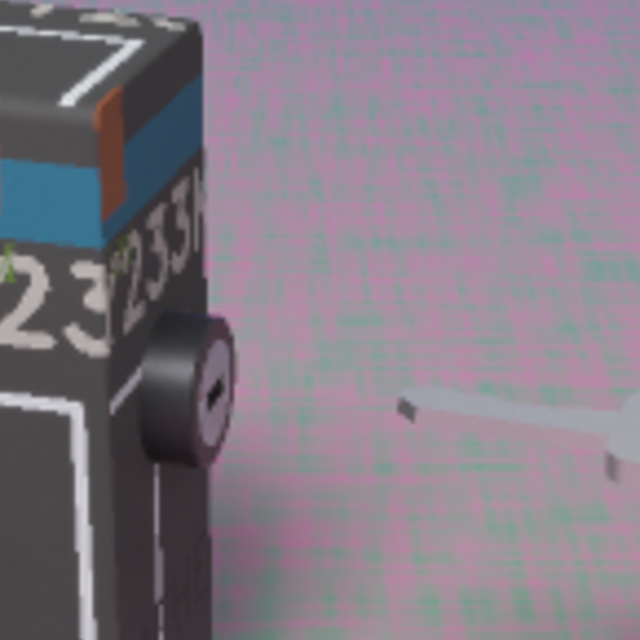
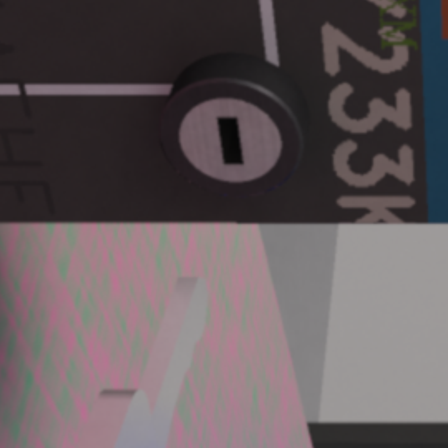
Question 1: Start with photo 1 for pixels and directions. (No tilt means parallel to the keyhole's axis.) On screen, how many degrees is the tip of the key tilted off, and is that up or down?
2°, up
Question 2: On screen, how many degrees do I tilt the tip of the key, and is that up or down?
2°, down
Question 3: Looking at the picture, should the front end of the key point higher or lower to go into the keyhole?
lower
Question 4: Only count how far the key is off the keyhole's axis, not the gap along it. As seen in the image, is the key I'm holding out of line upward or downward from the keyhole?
upward
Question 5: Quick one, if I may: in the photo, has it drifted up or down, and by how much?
Up, 1.8 mm
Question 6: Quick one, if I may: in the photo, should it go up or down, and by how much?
Down, 1.8 mm
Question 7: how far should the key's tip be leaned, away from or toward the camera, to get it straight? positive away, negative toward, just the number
-3°
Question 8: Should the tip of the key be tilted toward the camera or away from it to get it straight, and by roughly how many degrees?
Toward the camera, 3°
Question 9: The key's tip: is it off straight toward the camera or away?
Away, by 3°.
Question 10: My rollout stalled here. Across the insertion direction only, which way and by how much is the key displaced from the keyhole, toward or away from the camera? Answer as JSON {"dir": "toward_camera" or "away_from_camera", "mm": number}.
{"dir": "away_from_camera", "mm": 5.7}
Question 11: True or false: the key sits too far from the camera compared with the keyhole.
True
